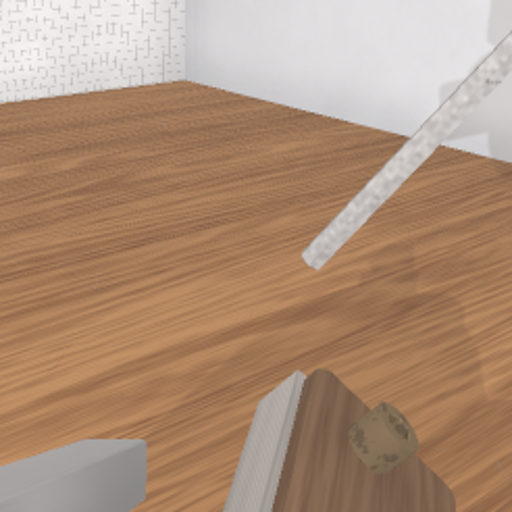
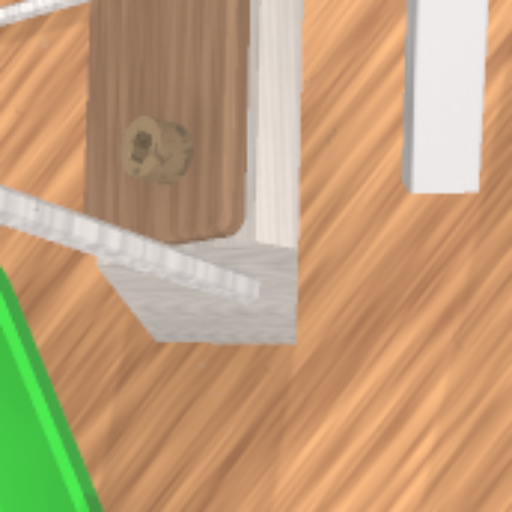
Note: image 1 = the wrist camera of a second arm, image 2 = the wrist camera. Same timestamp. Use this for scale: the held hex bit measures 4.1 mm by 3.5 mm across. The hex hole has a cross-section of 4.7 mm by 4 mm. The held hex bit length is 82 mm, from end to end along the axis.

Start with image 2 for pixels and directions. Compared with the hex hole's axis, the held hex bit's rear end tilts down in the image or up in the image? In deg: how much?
7 deg up
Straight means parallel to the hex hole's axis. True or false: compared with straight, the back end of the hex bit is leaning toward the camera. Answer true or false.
true
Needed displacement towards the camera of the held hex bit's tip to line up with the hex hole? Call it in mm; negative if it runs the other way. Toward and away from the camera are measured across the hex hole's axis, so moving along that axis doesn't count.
-27.0
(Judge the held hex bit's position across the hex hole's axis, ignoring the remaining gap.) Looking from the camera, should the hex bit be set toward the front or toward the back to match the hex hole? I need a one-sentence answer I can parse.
It should be set toward the back.
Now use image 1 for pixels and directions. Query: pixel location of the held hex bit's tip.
(310, 261)
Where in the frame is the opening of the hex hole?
(399, 426)
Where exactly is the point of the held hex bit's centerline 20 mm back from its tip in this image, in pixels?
(396, 171)
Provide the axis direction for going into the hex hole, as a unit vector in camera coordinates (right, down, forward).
[-0.72, 0.60, 0.36]
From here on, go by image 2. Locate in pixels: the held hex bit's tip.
(249, 290)
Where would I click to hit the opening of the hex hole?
(140, 146)
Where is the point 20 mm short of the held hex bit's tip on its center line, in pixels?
(142, 253)
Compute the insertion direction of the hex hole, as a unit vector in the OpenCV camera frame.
[0.74, 0.08, 0.66]
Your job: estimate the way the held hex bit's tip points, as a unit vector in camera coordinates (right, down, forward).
[0.67, 0.18, 0.72]
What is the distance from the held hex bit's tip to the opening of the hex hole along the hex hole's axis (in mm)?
0.4
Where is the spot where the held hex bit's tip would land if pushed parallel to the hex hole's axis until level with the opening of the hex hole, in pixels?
(251, 291)
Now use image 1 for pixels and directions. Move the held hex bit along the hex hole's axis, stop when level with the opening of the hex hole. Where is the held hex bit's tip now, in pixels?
(308, 262)
